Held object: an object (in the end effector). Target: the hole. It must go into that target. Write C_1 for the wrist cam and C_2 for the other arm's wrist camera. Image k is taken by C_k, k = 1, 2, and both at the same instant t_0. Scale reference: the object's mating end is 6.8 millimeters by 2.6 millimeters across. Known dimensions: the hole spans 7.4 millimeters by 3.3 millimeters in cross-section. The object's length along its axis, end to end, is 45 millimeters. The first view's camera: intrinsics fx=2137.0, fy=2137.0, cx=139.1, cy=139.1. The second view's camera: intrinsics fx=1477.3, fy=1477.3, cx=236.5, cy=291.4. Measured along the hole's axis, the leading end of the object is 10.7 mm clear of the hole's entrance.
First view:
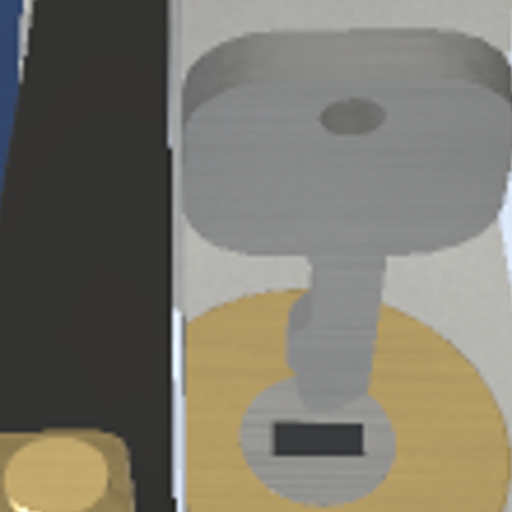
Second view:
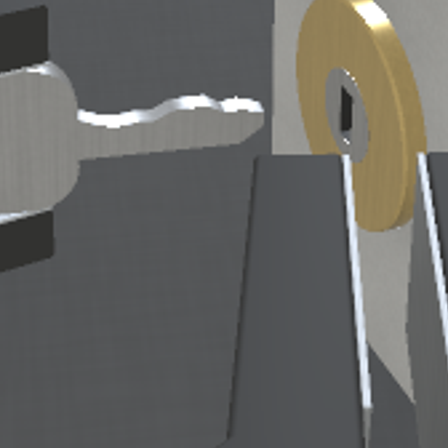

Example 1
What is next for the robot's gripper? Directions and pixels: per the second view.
Tilt the object's rear end 8° toward the bottom of the picture and 5° toward the viewer, pivoting on its tip. Shift the object 3 mm toward the bottom of the picture and 2 mm toward the viewer. Then guide it straight in.
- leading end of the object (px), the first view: (320, 396)
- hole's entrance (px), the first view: (317, 439)
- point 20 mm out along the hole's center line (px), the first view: (344, 287)
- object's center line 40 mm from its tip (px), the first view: (350, 98)
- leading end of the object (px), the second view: (260, 114)
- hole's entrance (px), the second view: (346, 115)
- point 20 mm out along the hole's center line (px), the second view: (204, 150)
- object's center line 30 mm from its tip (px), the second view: (29, 136)
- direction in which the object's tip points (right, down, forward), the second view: [0.96, -0.12, 0.23]
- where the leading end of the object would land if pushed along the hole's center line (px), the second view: (335, 96)
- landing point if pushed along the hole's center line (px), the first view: (307, 473)
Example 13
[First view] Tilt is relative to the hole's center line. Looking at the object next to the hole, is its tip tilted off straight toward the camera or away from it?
Its tip is tilted off away from the camera.
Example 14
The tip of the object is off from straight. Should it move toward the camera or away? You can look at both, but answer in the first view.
toward
